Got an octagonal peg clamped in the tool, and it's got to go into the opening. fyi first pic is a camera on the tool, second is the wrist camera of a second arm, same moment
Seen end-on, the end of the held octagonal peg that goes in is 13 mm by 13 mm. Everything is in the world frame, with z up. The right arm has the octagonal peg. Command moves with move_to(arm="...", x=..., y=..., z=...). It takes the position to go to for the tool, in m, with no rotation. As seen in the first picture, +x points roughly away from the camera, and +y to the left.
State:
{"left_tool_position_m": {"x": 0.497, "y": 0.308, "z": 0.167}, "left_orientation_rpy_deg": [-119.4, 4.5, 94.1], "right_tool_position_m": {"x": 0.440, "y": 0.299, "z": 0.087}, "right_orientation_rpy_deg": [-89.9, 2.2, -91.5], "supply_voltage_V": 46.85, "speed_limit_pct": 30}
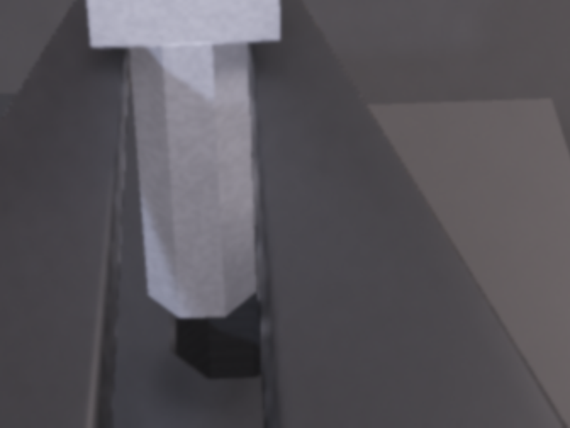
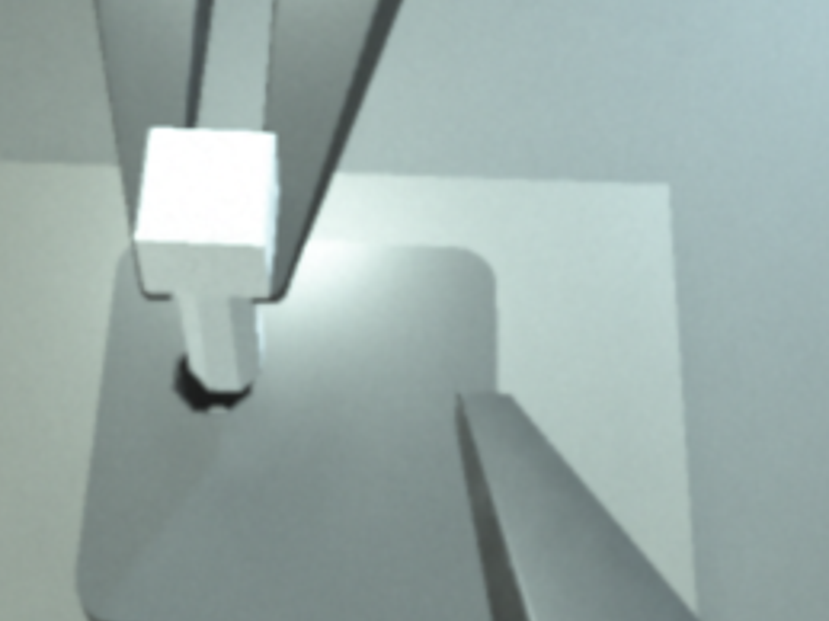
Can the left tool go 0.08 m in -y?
move_to(arm="left", x=0.497, y=0.228, z=0.167)
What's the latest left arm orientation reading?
[-119.4, 4.5, 94.1]
